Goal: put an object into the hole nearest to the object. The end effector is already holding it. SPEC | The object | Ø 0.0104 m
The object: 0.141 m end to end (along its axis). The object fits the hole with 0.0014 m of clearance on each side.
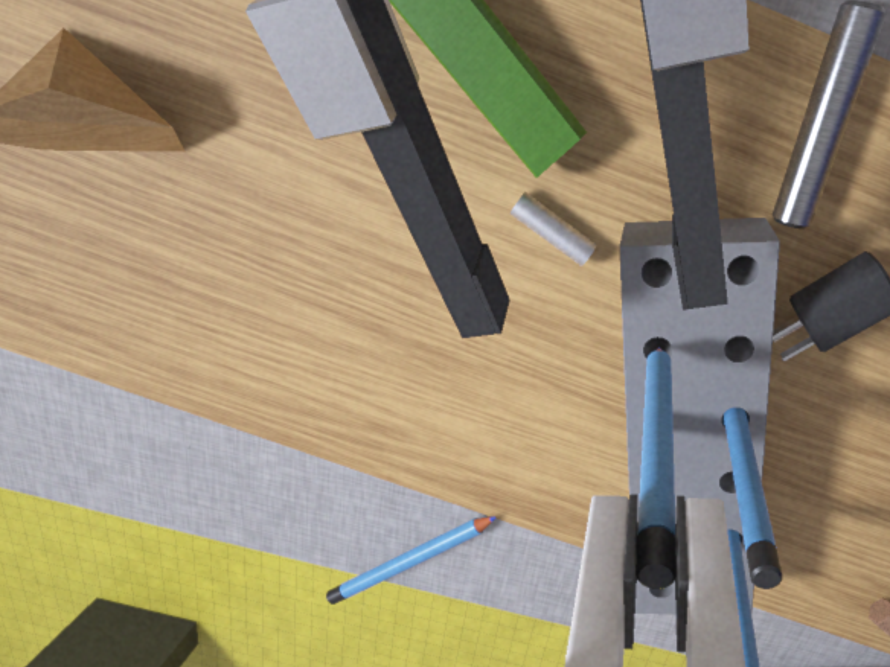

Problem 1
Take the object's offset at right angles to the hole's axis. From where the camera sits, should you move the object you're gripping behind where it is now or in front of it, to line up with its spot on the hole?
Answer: Behind
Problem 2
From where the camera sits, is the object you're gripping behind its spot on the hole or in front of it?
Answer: In front
